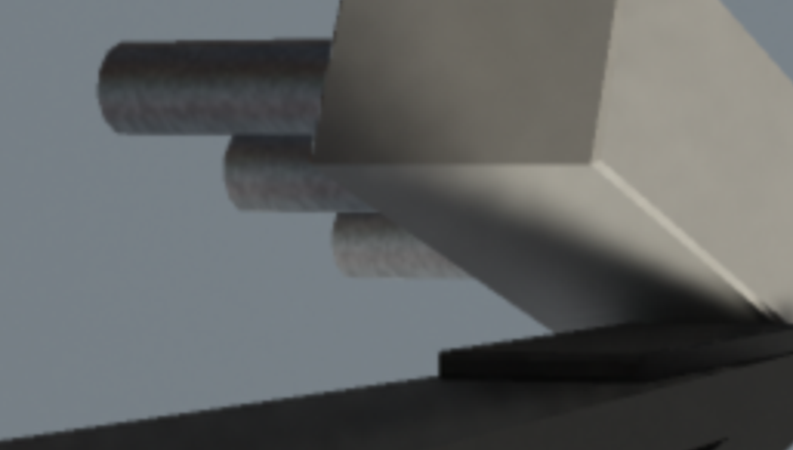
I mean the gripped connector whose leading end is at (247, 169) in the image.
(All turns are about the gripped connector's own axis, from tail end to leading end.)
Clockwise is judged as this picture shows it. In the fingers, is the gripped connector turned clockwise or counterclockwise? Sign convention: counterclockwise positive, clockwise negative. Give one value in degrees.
-20.1
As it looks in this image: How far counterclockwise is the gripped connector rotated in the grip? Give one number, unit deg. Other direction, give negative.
-20.1
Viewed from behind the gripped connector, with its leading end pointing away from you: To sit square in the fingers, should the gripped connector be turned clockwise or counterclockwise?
counterclockwise
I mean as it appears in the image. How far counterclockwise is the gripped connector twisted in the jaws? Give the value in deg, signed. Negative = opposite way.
-20.1
